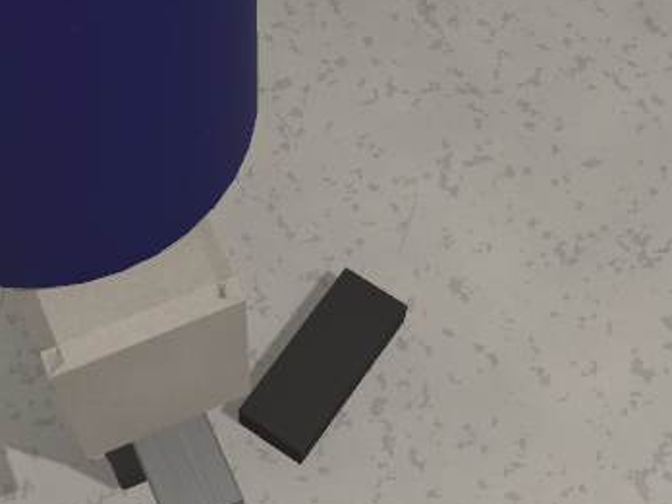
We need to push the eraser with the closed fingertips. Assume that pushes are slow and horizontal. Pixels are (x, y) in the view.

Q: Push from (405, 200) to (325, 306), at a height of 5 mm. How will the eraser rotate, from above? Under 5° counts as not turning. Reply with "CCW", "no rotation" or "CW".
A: CCW

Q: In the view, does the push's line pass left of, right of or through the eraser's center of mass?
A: Left of it

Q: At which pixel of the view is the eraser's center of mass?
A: (323, 364)
